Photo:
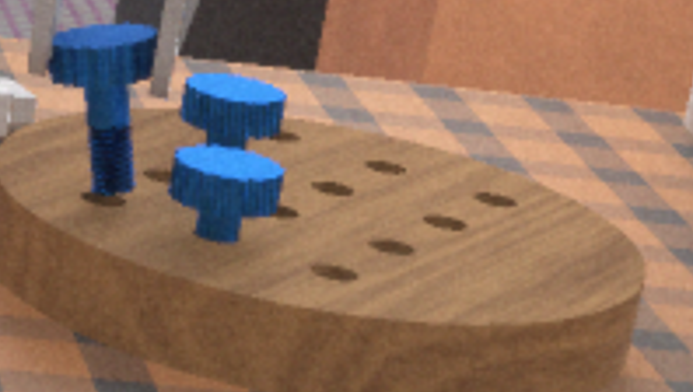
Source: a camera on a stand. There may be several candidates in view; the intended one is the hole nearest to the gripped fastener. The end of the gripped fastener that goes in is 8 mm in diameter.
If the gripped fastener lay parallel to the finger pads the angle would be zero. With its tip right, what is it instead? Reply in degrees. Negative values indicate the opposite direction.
14
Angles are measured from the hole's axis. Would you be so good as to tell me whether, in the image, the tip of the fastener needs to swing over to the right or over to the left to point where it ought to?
It needs to swing 13° over to the left.
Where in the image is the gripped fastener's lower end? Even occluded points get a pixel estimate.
[113, 189]
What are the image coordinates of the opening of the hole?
[103, 199]
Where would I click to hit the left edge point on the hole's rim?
[80, 195]
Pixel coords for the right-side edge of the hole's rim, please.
[126, 202]
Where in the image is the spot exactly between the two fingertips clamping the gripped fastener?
[99, 79]
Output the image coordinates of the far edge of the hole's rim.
[104, 192]
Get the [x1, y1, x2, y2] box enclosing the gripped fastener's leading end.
[92, 184, 135, 195]
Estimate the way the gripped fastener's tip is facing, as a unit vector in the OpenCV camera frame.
[0.09, 0.95, 0.29]
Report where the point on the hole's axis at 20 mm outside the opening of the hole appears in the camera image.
[121, 91]
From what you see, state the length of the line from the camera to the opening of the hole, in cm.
57.6 cm
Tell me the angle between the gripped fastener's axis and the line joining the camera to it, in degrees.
75 degrees
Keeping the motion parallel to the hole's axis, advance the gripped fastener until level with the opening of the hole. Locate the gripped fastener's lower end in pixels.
[111, 202]
